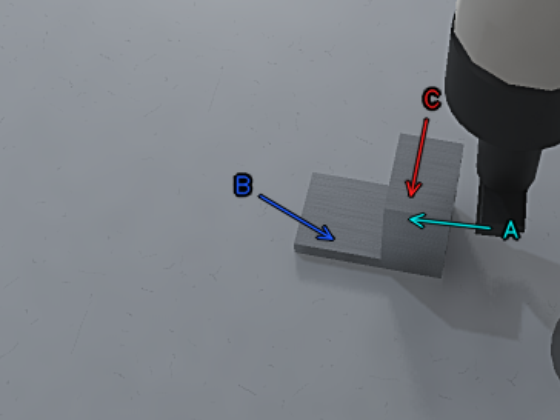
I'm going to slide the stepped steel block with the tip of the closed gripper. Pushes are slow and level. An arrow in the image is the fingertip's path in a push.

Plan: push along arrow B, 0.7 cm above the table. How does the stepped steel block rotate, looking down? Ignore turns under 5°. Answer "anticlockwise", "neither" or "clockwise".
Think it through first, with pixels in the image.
The push goes from [260, 196] to [331, 238].
In the image, it goes mostly right.
The center of mass is at [407, 209]. Projected to the push's height, it's at [405, 227].
The push's line passes below the center of mass.
Pushing right, below the center of mass, turns it counterclockwise.
Answer: anticlockwise
